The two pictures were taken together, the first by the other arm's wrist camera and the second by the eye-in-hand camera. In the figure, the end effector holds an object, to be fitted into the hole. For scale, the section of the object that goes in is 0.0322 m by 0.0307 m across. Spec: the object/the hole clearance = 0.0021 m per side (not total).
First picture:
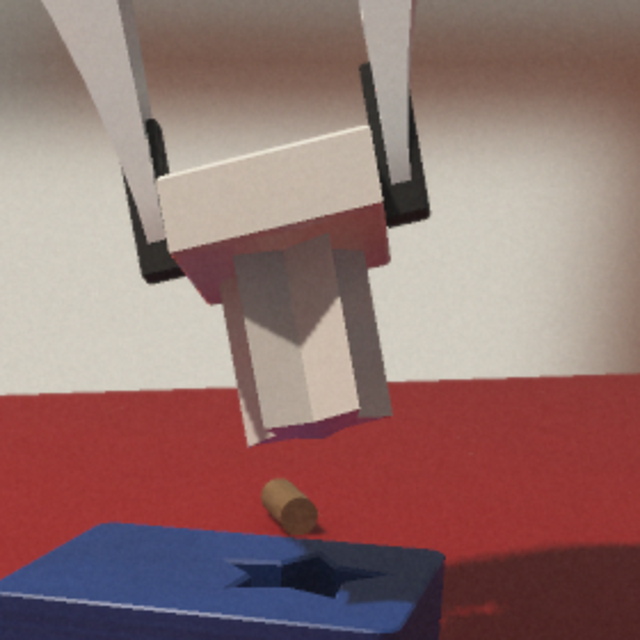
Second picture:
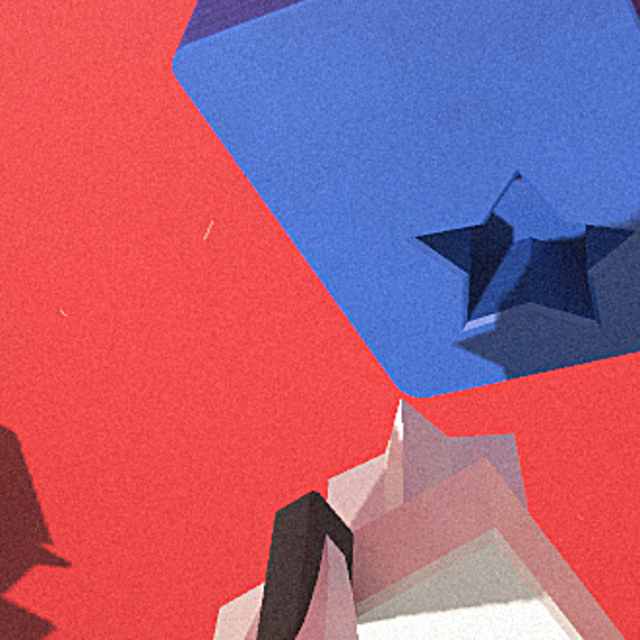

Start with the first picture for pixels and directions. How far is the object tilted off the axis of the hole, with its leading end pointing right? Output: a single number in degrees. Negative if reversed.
12.4
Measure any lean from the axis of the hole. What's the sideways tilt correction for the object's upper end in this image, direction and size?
Right, 12.4°
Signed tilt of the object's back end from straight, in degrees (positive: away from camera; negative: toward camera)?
+18.0°
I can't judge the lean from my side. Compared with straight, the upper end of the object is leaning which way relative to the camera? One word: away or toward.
away
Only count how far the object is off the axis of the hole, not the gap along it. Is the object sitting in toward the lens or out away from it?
in
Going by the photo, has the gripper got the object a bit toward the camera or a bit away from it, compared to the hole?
A bit toward the camera, 21.3 mm.
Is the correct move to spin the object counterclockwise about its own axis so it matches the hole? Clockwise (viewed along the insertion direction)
No
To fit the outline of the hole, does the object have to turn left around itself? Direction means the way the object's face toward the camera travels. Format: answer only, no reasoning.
Yes
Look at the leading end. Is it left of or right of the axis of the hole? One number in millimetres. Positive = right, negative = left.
3.0
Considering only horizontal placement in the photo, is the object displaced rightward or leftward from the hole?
It's displaced rightward.
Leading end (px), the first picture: [317, 428]
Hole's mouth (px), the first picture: [299, 573]
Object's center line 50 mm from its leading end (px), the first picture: [275, 193]
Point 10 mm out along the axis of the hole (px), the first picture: [300, 532]
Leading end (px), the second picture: [429, 481]
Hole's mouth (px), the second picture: [525, 263]
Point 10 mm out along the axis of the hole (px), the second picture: [525, 303]
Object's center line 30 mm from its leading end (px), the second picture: [436, 607]
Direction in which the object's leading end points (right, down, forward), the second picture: [0.00, -0.34, 0.94]
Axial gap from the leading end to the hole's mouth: 37.9 mm
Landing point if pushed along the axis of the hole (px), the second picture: [444, 314]
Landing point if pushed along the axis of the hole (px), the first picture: [311, 598]
